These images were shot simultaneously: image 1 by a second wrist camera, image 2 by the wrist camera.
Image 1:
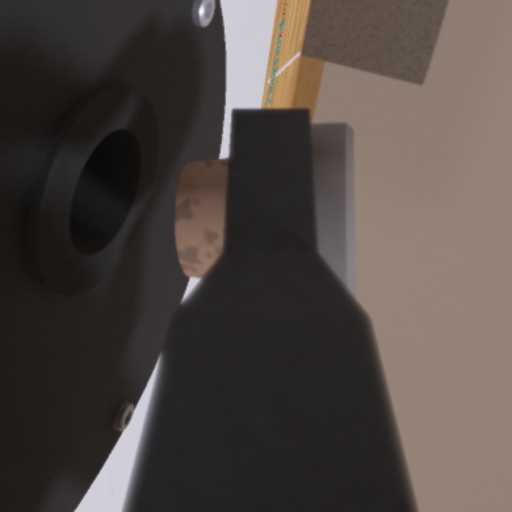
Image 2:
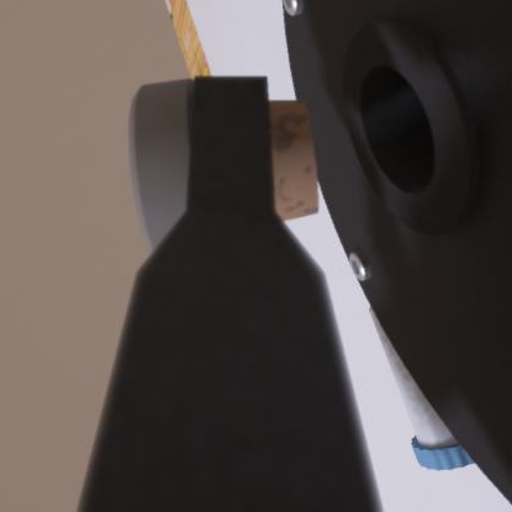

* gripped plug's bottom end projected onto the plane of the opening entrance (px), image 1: (108, 192)
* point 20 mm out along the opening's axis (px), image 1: (228, 231)
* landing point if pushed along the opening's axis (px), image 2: (394, 130)
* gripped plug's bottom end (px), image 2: (310, 156)
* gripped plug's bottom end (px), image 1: (191, 219)
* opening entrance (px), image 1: (108, 192)
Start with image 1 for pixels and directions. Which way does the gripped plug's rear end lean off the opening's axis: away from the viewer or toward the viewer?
away
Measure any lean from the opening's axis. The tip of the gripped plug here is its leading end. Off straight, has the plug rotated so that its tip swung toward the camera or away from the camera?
Toward the camera
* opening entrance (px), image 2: (394, 130)
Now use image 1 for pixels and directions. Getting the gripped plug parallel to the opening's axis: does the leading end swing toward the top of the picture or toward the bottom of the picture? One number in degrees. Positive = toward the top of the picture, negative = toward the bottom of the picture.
18
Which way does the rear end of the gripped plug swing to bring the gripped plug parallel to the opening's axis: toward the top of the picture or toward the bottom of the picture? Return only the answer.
down
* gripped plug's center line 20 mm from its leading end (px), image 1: (326, 219)
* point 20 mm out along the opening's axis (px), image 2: (272, 168)
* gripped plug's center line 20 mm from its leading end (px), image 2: (177, 173)
